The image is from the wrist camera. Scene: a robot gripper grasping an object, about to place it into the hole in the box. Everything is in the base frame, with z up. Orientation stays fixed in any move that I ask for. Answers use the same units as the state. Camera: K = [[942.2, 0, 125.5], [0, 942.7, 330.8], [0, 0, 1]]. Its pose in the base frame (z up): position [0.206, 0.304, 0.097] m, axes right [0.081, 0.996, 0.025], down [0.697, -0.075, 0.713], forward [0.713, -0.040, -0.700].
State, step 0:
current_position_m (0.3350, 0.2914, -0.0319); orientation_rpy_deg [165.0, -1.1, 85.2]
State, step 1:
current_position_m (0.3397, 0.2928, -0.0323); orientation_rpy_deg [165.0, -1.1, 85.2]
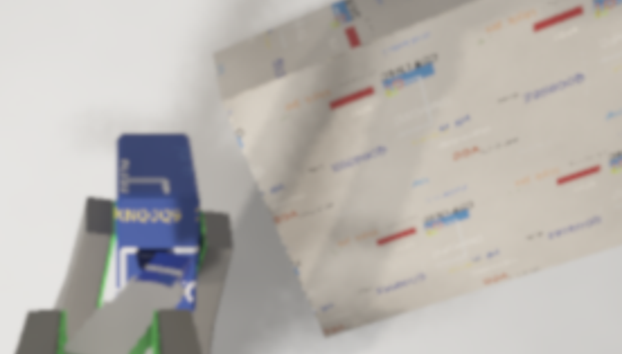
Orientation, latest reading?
[165.0, -1.1, 85.2]

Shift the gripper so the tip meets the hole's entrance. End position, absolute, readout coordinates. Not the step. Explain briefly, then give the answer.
Now at (0.3397, 0.2928, -0.0323)
Move by (0.0036, -0.0046, -0.0062)
x: 0.3397 + 0.0036 = 0.3433
y: 0.2928 - 0.0046 = 0.2882
z: -0.0323 - 0.0062 = -0.0385
Answer: (0.3433, 0.2882, -0.0385)
